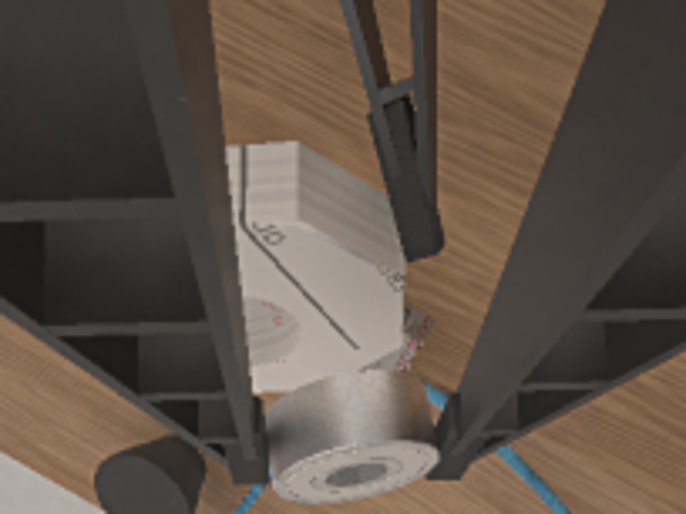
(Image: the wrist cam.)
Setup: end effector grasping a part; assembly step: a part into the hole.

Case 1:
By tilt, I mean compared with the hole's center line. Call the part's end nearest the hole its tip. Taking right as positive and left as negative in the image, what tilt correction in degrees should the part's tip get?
10°

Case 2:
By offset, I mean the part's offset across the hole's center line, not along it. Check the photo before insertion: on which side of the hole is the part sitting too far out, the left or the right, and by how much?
The right, 23 mm

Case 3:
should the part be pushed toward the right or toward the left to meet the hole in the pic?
toward the left

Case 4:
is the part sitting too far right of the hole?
yes

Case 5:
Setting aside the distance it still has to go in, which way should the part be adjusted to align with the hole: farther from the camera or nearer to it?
Farther
